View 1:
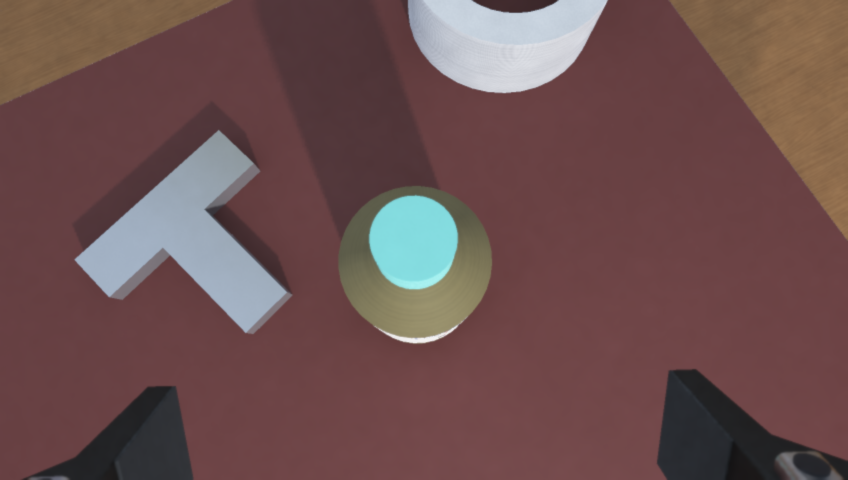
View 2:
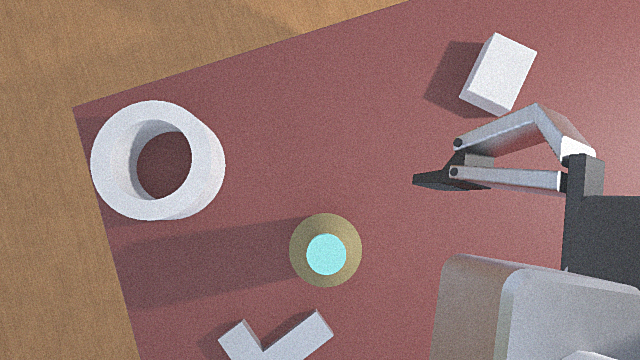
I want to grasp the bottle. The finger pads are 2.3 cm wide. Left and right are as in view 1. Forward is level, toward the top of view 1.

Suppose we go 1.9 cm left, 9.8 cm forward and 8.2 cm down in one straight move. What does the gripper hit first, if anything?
Nothing
